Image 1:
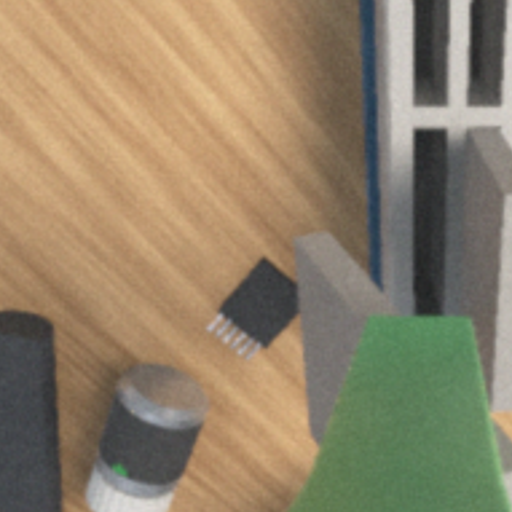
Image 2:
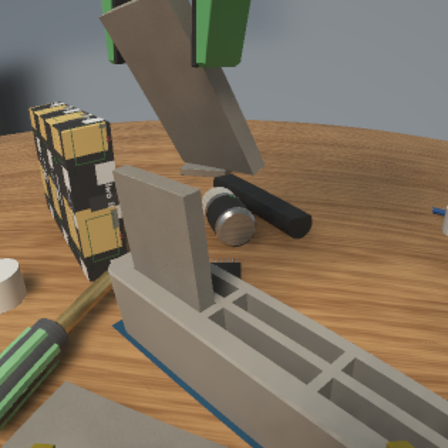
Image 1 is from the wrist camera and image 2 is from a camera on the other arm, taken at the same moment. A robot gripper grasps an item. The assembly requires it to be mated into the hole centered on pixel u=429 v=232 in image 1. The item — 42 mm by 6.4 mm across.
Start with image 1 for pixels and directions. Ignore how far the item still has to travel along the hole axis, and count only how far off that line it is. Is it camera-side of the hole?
No.
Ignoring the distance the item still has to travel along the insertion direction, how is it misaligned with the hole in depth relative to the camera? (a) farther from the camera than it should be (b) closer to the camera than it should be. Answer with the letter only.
a
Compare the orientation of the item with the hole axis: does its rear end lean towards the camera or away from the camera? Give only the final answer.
away
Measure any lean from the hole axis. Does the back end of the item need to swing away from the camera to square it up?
No
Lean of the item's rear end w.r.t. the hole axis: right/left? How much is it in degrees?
right, 19 deg
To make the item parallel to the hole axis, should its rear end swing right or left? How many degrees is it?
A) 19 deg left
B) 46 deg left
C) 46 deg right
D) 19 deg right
A
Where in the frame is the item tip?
(317, 339)
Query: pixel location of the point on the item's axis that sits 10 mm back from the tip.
(336, 366)
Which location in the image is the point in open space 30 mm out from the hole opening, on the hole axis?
(446, 287)
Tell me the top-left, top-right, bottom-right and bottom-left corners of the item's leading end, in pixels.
(293, 237), (327, 231), (337, 424), (308, 432)
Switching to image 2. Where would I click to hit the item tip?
(221, 163)
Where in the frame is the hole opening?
(193, 271)
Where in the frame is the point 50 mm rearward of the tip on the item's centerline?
(162, 50)
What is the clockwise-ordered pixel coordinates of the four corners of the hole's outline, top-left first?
(154, 256), (168, 249), (239, 288), (224, 298)
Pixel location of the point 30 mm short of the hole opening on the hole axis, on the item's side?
(183, 200)
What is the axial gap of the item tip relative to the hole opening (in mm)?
34 mm
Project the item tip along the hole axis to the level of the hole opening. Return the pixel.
(228, 239)
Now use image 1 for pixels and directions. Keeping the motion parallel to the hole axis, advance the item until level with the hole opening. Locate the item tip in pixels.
(316, 270)
